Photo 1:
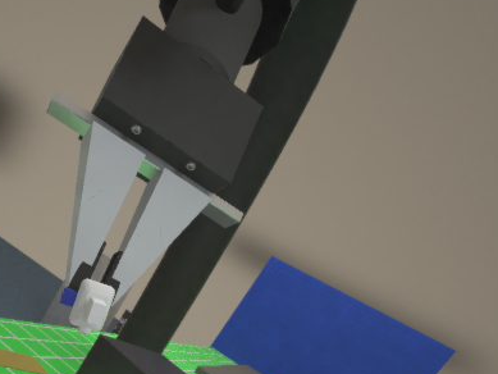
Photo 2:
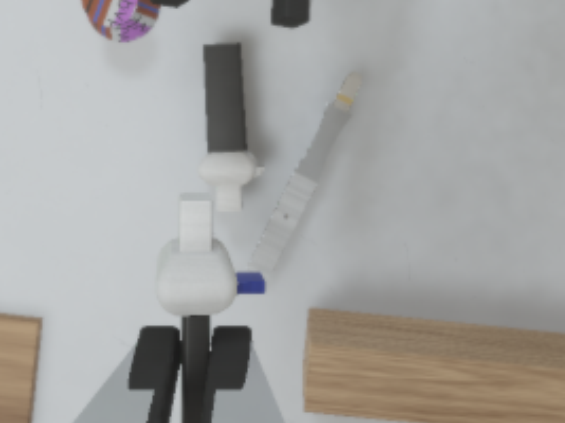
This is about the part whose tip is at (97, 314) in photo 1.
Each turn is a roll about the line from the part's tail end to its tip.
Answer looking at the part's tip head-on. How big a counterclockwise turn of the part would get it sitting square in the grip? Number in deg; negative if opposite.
-10

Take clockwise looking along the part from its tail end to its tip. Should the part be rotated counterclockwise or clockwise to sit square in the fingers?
counterclockwise

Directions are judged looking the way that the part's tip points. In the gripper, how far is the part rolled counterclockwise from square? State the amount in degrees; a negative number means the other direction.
-10
